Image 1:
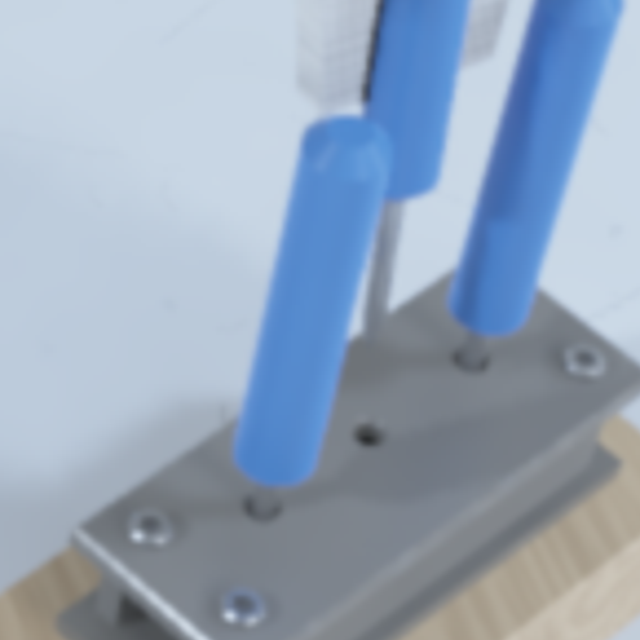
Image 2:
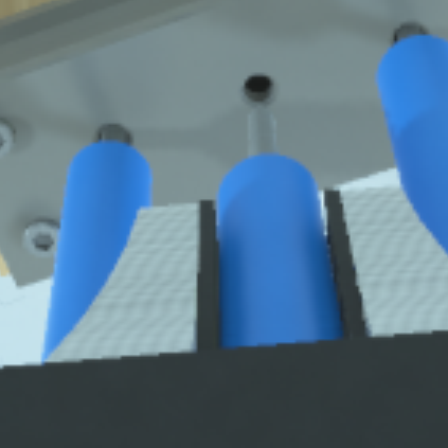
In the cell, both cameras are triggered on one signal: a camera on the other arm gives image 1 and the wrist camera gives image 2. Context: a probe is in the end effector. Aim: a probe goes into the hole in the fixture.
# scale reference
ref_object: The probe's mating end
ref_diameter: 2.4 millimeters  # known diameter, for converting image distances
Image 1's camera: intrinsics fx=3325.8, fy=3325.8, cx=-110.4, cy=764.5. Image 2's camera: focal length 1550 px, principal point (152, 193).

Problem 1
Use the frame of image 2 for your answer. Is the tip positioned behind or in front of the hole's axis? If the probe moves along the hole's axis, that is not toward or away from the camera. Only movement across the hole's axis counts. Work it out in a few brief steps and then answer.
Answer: Image 2: tip at (259, 106), hole at (258, 90)
Image 1: tip at (369, 348), hole at (368, 431)
Let g be the gap along the axis, d the offset away from image 2's camera, and s the offset to the right in image 2
s ≈ -0.1 mm
In image 2 it looks 1.5 mm out along the axis: 0.44 g + 0.9 d = 1.5
In image 1 it looks 8.0 mm out along the axis: 0.68 g - 0.54 d + 0.5 s = 8.0
Solving: g = 9.5 mm, d = -3.0 mm
Answer: in front

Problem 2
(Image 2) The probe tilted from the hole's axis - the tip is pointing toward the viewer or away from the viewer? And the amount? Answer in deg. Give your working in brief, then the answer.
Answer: Tip at (259, 106)
30 mm back along its center line: (272, 242)
If it were straight, that would be at (273, 281)
The difference has a component of 38.2 px toward the viewer
At about 11.02 px/mm, that's 38.2 / 11.02 = 3.5 mm
Its tail end leans asin(3.5 / 30) = 7° that way, so its tip points away from the viewer
Answer: 7 degrees away
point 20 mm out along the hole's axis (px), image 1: (405, 296)
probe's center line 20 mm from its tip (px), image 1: (394, 190)
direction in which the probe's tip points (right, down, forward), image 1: [-0.01, 0.66, 0.75]
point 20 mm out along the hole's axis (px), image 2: (267, 189)
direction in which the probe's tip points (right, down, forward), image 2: [0.03, -0.40, 0.92]
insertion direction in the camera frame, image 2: [0.02, -0.50, 0.87]
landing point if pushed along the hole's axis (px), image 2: (255, 62)
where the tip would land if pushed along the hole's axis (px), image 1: (352, 411)

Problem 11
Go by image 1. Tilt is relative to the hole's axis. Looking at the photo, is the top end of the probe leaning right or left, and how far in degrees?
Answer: Left, 4°

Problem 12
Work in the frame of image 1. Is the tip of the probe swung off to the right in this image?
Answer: Yes.
